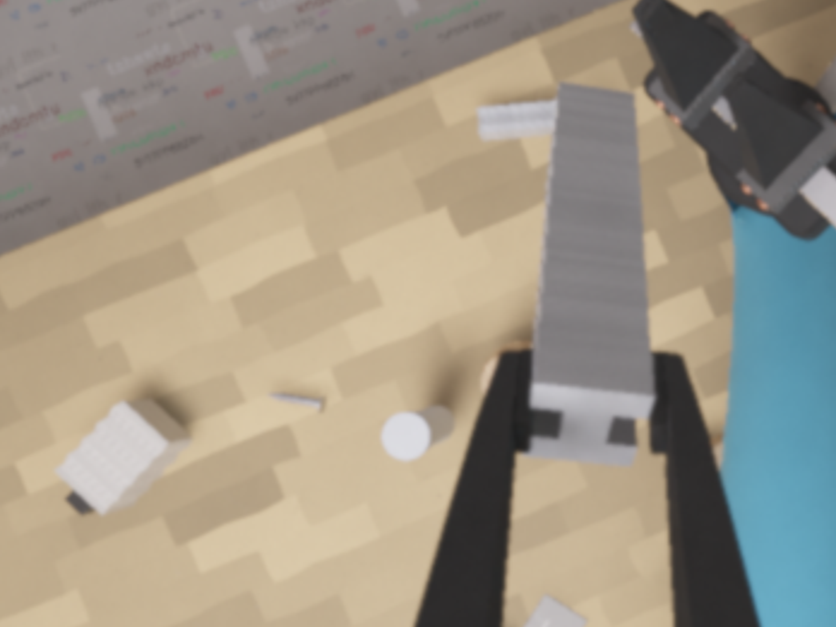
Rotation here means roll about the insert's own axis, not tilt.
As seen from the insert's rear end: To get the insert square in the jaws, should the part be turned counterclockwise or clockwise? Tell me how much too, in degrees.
Counterclockwise, 8°
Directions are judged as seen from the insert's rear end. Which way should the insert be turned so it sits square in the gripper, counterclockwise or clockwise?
Counterclockwise
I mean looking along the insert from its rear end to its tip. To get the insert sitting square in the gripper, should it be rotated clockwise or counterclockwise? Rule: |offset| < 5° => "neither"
Counterclockwise
